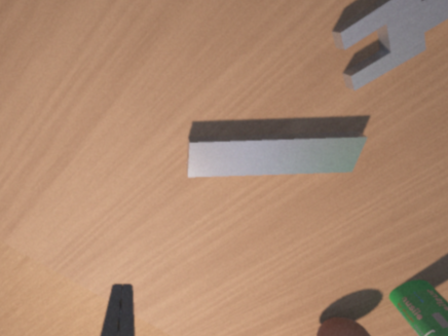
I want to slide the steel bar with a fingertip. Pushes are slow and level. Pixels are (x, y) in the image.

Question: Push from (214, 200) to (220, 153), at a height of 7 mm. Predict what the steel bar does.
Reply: It slides, and turns clockwise by about 15° (seen from above).

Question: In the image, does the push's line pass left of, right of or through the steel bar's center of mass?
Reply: Left of it

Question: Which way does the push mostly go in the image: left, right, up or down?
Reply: up
